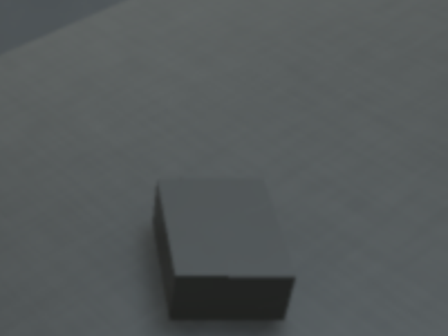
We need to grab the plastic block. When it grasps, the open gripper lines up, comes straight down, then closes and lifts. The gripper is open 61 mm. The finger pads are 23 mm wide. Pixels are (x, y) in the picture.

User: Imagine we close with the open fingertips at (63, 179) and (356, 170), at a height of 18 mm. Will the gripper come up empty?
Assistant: Yes.
